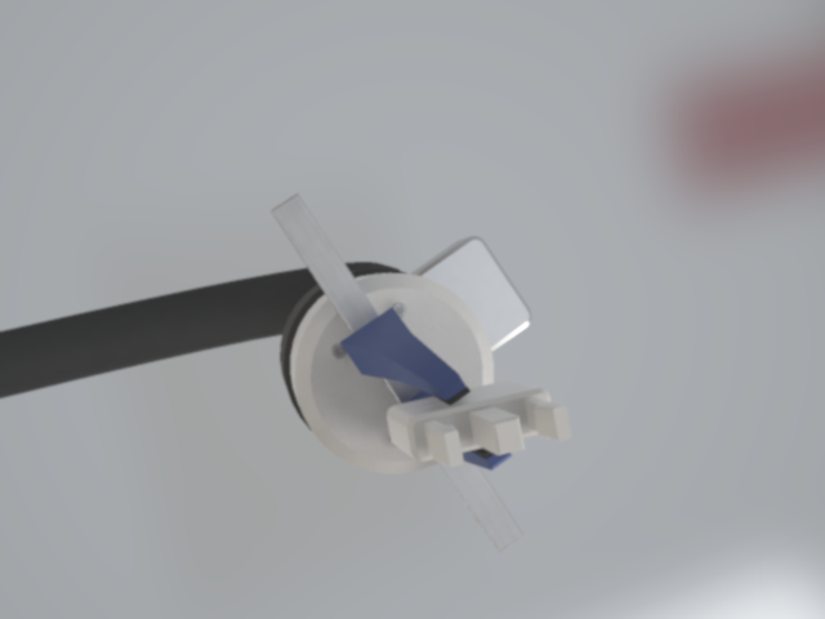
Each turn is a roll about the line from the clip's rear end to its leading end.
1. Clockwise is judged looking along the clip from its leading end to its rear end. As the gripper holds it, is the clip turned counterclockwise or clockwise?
Clockwise
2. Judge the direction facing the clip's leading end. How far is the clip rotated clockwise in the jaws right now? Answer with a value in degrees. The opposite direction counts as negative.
+23
